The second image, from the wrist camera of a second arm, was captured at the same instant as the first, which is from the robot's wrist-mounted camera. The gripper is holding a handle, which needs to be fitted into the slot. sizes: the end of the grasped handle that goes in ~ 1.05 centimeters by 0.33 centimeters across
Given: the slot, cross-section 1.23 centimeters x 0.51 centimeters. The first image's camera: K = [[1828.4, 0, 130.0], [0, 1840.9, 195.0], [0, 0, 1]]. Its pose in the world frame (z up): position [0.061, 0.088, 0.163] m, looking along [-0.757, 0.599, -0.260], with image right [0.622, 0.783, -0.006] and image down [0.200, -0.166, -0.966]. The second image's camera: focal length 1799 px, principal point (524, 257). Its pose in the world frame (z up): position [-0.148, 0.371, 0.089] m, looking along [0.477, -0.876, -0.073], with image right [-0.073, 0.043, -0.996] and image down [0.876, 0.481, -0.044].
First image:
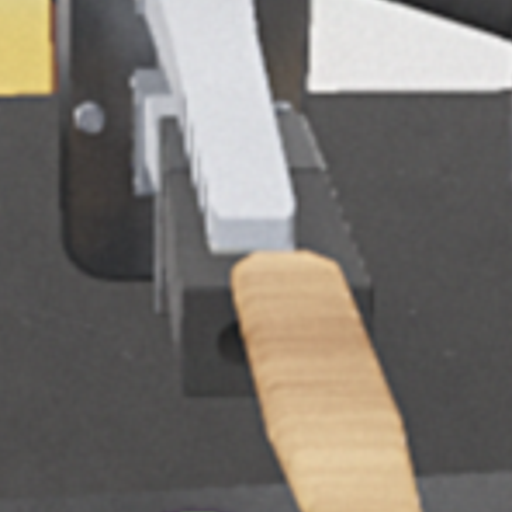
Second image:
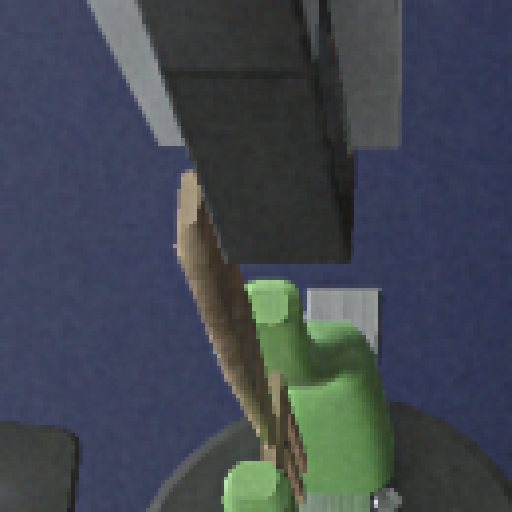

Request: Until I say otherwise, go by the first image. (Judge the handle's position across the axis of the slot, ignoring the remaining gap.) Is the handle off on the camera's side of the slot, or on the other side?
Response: the camera's side

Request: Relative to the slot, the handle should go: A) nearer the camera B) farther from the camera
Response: B

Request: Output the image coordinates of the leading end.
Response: (280, 261)

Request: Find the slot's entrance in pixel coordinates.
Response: (276, 342)

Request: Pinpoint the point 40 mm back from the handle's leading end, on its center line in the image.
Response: (343, 453)

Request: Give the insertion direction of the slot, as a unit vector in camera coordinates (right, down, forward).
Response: [-0.03, -0.33, 0.94]

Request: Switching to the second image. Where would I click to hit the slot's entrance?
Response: (293, 175)

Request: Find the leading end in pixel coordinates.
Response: (188, 198)

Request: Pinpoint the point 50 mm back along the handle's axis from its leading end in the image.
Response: (251, 377)

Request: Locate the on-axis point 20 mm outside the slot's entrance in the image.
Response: (312, 258)

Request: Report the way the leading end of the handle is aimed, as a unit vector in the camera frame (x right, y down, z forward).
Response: [0.01, -0.43, -0.90]

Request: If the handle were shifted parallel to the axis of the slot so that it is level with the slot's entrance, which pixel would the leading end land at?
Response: (178, 169)

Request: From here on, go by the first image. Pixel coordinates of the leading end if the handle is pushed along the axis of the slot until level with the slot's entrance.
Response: (274, 238)
